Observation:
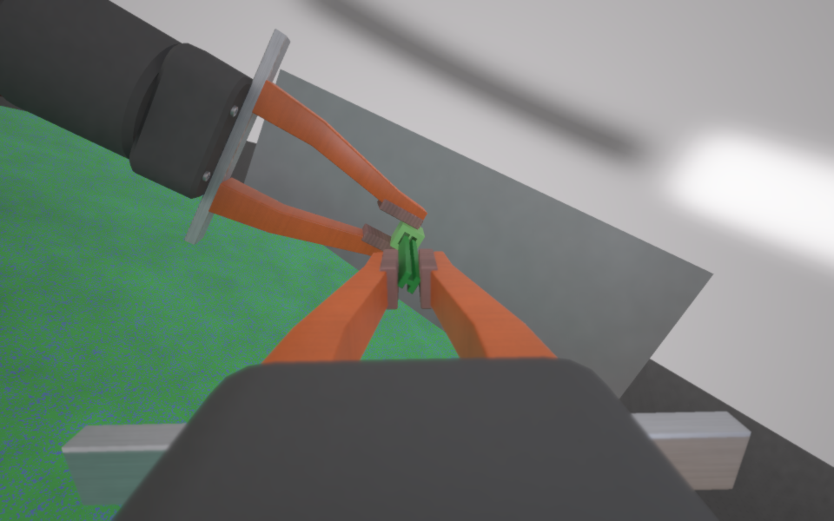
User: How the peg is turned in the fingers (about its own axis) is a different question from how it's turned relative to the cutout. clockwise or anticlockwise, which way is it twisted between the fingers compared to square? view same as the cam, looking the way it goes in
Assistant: clockwise
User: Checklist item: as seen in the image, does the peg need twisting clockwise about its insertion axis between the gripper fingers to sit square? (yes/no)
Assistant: No
